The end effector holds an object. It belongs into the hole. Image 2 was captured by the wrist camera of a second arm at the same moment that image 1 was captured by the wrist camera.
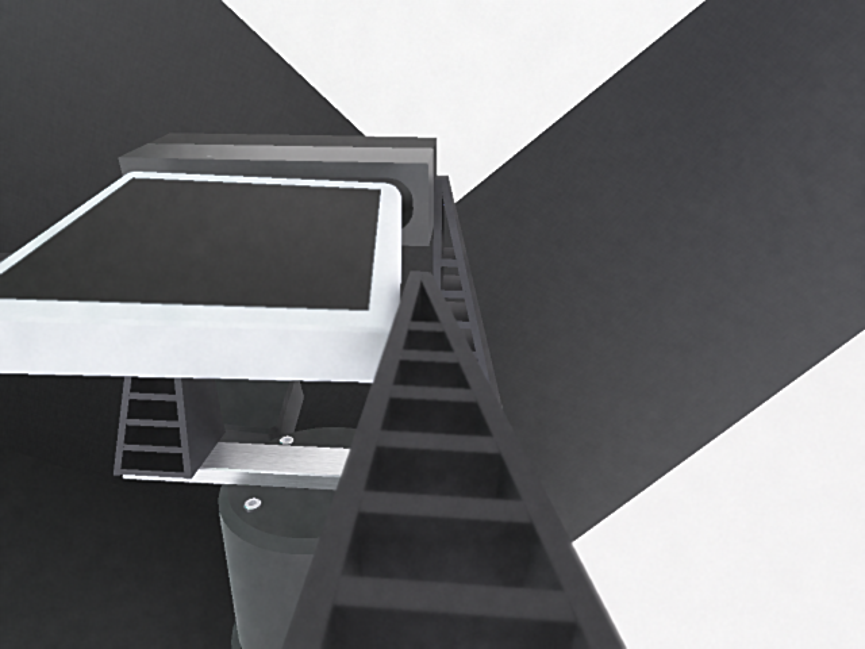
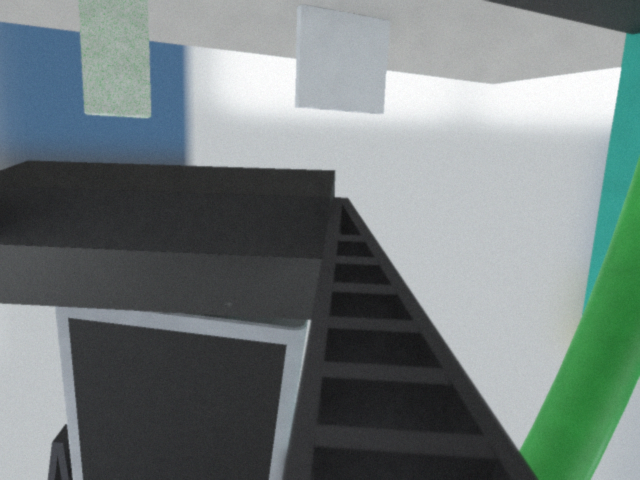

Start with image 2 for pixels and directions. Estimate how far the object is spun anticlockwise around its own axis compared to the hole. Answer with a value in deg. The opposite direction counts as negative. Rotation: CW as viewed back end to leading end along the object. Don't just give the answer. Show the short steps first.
Across its leading end, its midline runs from (60, 288) to (305, 319)
Matched to the hole, that would run from (64, 285) to (304, 324)
So it's rolled about 4° clockwise
Final answer: -4

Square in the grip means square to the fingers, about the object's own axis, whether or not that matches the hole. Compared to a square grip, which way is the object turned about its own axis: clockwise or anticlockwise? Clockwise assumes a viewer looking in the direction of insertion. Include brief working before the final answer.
Across its leading end, its midline runs from (60, 288) to (305, 319)
Square in the fingers, that would run from (63, 286) to (304, 322)
So it's rolled about 2° clockwise
Final answer: clockwise

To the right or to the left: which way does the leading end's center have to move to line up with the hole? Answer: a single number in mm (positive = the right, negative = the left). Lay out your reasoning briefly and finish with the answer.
Leading end at (184, 304), hole at (175, 289)
Gap along the axis ≈ 6.5 mm
Pushed straight in, it lands at (181, 282)
Its miss has a component of 6.9 px to the right
Scale that way ≈ 4.31 px/mm
Offset = 6.9 / 4.31 = 1.6 mm
Final answer: -1.6

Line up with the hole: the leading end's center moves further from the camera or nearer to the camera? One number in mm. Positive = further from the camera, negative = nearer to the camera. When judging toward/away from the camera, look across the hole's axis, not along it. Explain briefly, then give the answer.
Image 2: leading end at (184, 304), hole at (175, 289)
Image 1: leading end at (264, 196), hole at (275, 202)
Let g be the gap along the axis, d the offset away from image 2's camera, and s the offset to the right in image 2
s ≈ 1.6 mm
In image 2 it looks 4.2 mm out along the axis: 0.88 g - 0.47 d = 4.2
In image 1 it looks 0.7 mm out along the axis: 0.43 g - 0.83 d + 0.36 s = 0.7
Solving: g = 6.5 mm, d = 3.2 mm
Final answer: -3.2

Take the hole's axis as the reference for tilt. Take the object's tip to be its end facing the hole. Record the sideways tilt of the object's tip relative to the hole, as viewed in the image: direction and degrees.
Right, 7°

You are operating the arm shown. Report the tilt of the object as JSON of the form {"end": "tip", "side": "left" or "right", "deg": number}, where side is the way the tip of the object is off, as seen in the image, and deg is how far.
{"end": "tip", "side": "right", "deg": 7}

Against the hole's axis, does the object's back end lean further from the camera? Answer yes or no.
yes

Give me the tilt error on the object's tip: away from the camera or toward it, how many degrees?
Toward the camera, 3°

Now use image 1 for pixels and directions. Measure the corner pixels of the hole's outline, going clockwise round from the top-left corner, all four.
(136, 172), (412, 178), (413, 231), (148, 224)

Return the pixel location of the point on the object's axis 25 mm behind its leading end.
(239, 234)

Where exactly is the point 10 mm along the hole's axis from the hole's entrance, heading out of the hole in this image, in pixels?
(262, 215)

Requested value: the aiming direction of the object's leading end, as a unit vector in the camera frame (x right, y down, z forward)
[-0.05, -0.48, 0.88]

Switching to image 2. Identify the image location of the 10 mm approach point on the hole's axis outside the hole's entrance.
(179, 324)

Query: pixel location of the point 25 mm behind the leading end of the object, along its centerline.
(182, 382)

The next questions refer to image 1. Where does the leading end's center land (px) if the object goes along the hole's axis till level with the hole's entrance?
(273, 188)
